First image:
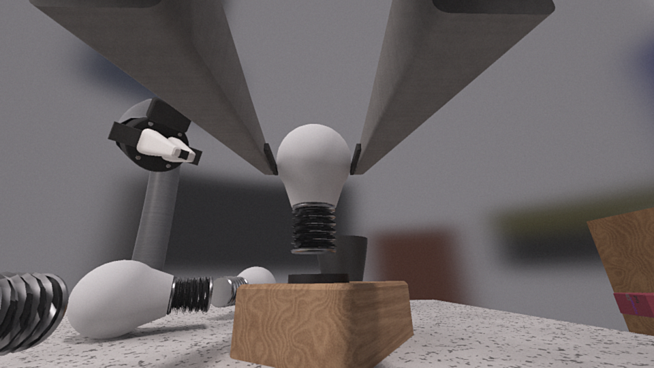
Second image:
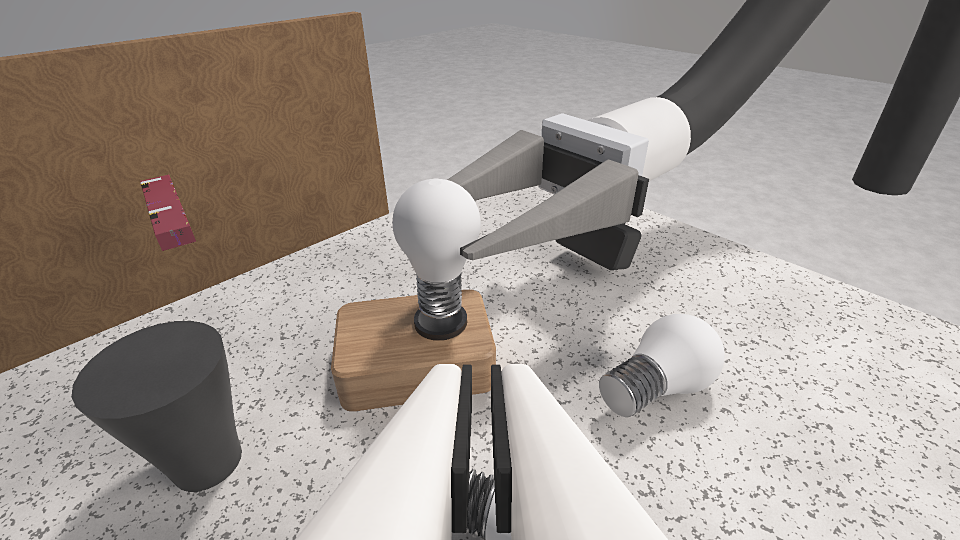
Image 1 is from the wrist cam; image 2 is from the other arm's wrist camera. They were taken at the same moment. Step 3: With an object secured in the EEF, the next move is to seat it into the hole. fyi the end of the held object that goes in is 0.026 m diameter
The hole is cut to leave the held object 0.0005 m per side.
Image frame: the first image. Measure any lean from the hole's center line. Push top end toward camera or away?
away
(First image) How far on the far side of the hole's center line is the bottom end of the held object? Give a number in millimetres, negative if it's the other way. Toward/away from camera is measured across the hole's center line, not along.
+1.6
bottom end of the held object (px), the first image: (313, 253)
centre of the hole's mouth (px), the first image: (318, 274)
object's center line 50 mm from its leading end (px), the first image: (314, 169)
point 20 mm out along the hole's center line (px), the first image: (318, 236)
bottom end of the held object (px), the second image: (440, 305)
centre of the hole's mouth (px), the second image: (440, 317)
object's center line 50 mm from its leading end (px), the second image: (437, 231)
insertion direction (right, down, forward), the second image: [0.01, 0.81, 0.58]
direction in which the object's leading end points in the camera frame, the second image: [-0.02, 0.83, 0.56]
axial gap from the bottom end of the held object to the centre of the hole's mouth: 11.2 mm
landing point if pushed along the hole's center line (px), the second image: (441, 320)
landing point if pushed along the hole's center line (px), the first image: (313, 274)
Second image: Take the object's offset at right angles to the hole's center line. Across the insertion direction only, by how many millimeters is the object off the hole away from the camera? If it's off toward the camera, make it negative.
-3.1 mm
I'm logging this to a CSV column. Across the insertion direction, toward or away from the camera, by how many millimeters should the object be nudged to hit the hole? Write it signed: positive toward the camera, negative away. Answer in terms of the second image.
-3.1
